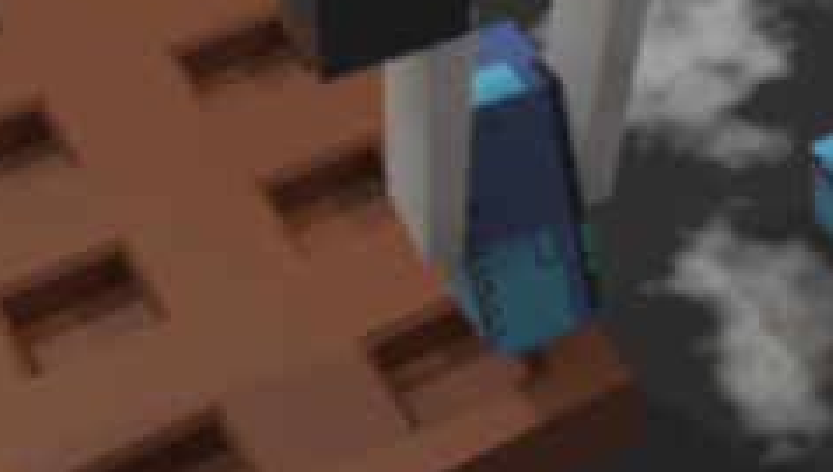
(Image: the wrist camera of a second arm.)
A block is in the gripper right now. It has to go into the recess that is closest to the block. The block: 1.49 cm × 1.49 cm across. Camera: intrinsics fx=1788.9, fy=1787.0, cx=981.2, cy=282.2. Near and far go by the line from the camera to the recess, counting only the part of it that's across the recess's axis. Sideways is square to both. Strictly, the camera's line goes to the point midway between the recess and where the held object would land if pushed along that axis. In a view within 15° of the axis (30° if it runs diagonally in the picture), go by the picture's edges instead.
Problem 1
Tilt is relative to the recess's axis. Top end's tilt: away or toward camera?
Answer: away
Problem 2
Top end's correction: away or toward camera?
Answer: toward
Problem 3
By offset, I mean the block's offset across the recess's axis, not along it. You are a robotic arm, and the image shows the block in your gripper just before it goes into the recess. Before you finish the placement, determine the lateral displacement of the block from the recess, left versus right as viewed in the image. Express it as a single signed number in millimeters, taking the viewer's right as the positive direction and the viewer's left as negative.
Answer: +11.0 mm
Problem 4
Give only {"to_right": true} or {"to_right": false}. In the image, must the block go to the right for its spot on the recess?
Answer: {"to_right": false}
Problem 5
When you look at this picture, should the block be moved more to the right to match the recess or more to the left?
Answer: left
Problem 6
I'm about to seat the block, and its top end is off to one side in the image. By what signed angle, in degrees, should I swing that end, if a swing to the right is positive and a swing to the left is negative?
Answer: -2°
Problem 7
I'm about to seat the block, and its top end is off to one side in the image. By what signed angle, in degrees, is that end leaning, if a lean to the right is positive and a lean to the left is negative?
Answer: 2°
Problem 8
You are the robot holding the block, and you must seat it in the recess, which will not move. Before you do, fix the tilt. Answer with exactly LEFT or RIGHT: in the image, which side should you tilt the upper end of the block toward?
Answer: LEFT
